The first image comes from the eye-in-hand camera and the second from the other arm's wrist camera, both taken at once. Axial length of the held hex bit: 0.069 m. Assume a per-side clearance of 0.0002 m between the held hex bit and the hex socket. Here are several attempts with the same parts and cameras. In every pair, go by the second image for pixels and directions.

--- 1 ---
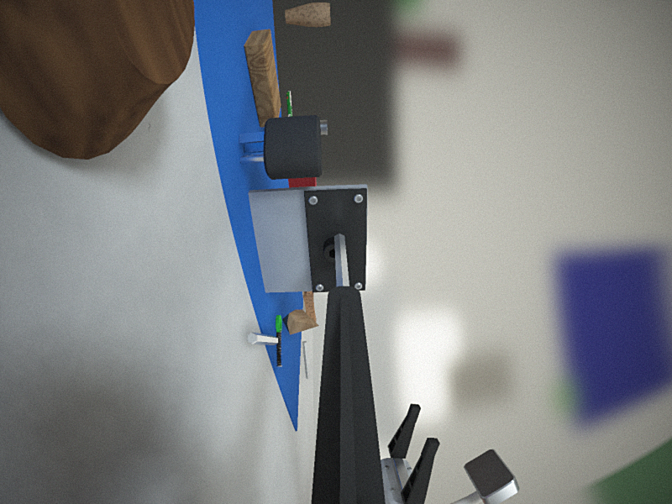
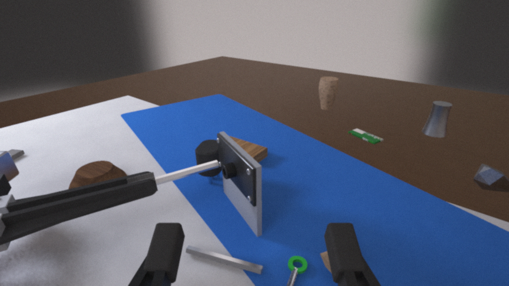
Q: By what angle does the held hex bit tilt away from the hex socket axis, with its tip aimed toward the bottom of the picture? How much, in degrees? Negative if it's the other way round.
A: -1
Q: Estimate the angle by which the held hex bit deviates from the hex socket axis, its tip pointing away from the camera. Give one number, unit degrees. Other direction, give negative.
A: 1
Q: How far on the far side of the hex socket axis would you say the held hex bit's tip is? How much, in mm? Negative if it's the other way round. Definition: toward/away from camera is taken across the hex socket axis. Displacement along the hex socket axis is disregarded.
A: 8.2
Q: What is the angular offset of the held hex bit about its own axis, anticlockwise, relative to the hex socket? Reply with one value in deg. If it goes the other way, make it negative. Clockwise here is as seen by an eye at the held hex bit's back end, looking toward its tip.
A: 0
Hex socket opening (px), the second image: (224, 172)
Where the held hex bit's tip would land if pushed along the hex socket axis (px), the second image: (219, 163)

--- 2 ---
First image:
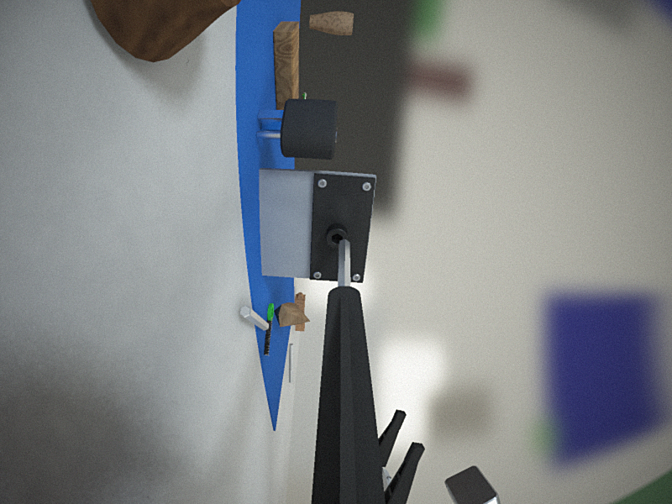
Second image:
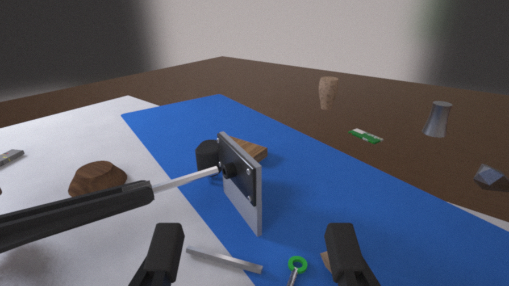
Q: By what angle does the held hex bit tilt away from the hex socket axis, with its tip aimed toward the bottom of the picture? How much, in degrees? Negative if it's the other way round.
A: -2
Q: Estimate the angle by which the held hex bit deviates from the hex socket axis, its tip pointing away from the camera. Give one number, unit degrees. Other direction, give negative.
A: 1
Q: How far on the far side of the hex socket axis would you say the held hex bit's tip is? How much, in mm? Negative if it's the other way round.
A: -2.5
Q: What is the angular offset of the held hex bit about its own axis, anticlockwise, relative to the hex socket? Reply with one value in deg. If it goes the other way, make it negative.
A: -3
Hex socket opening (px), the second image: (224, 172)
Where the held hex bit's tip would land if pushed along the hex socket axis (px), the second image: (223, 167)

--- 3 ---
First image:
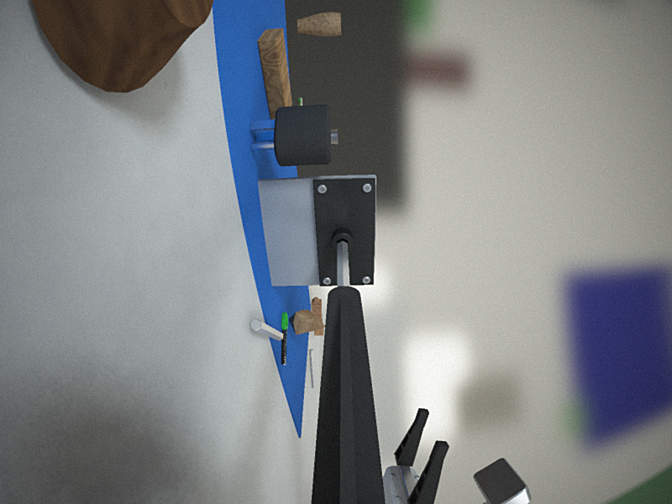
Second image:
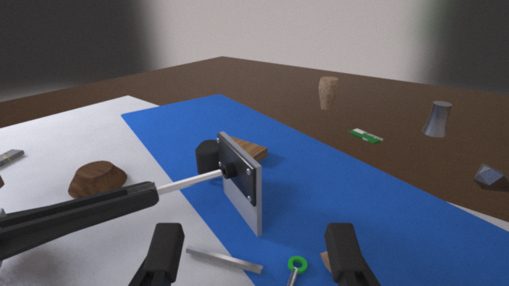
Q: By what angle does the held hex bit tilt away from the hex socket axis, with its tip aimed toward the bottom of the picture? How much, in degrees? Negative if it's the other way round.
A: 0
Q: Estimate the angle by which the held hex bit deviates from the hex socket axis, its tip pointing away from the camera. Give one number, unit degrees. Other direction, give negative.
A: 0
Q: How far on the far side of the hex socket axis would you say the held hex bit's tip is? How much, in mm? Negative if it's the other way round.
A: 0.0
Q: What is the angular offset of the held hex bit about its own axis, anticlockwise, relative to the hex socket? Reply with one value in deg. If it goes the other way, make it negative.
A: 0
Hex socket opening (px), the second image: (224, 172)
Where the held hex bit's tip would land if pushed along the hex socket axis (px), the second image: (224, 172)

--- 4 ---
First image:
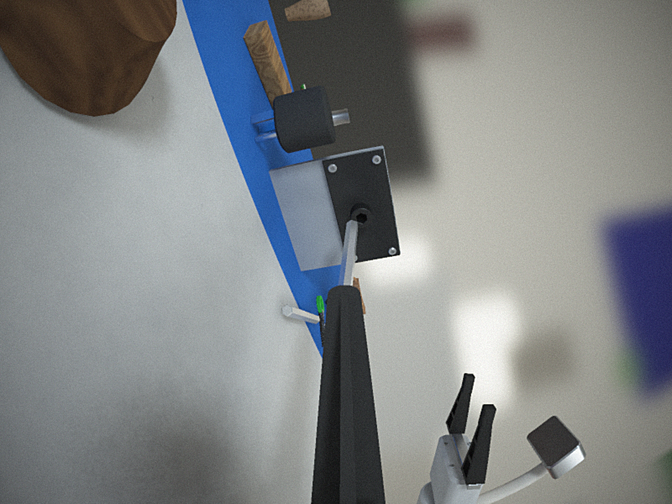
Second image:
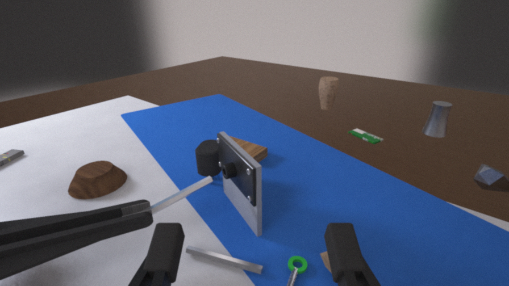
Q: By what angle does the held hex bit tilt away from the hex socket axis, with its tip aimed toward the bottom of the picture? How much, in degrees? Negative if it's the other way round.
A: -11
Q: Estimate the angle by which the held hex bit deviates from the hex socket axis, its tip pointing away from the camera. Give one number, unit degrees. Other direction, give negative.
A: 4
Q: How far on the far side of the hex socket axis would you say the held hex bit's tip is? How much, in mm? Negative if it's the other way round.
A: 5.7
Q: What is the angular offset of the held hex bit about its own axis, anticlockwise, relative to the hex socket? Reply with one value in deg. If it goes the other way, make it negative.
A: -2
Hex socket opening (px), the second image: (224, 172)
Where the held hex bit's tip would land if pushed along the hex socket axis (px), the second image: (223, 175)

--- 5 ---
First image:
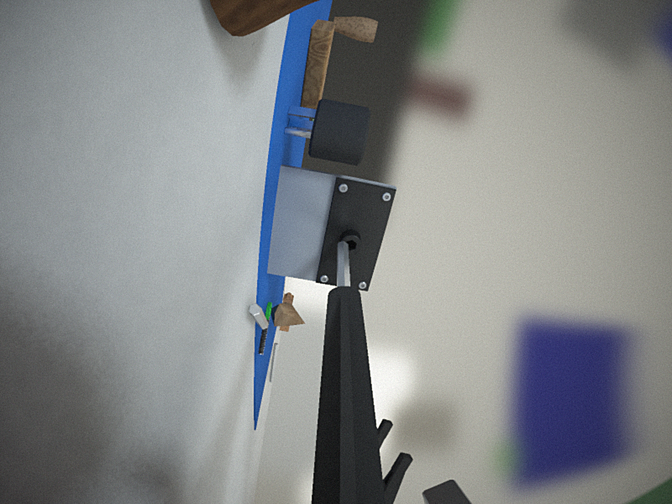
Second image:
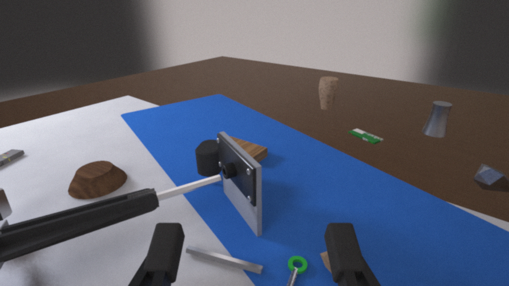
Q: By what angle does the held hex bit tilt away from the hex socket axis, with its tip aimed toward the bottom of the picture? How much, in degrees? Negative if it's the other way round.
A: 0
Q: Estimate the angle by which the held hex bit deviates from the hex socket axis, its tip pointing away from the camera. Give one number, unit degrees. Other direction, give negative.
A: 1
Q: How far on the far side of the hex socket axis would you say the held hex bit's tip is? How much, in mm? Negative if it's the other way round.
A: 3.7
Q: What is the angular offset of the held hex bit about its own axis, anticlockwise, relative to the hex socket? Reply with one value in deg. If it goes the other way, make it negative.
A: 2
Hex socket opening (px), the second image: (224, 172)
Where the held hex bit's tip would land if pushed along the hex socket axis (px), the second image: (224, 176)

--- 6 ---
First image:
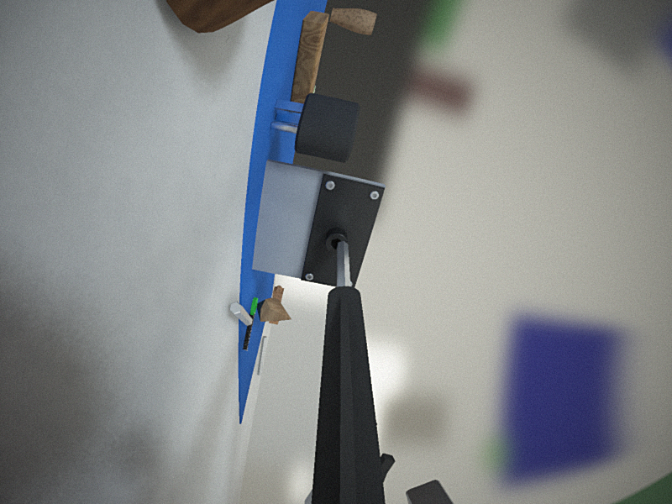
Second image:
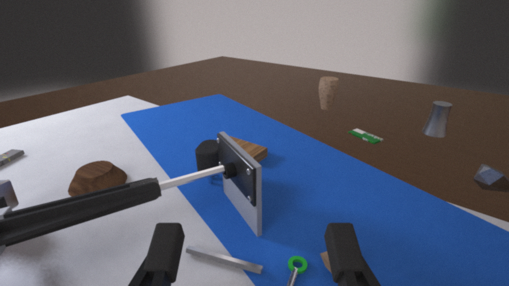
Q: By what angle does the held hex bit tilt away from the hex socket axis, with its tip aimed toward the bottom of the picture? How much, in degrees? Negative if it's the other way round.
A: 0
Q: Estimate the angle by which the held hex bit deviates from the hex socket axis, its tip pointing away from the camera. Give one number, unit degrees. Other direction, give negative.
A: -1
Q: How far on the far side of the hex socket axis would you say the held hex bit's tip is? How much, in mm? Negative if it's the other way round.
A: -2.3
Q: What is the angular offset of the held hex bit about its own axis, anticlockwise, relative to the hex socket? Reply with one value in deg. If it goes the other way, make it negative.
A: 0
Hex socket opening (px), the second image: (224, 172)
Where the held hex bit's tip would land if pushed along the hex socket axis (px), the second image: (224, 168)
